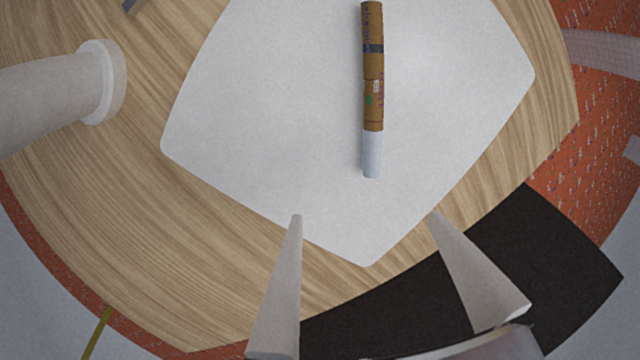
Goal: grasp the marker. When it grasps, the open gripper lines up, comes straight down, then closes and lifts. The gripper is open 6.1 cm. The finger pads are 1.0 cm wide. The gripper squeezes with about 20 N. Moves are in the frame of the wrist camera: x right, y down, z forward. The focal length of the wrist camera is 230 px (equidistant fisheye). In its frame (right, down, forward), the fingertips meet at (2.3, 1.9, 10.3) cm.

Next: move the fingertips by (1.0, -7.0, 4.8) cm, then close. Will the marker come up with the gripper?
No

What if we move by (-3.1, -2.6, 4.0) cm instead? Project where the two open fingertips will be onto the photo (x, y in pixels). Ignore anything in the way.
(258, 167) and (355, 167)

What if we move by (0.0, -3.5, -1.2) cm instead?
(300, 140) and (439, 144)
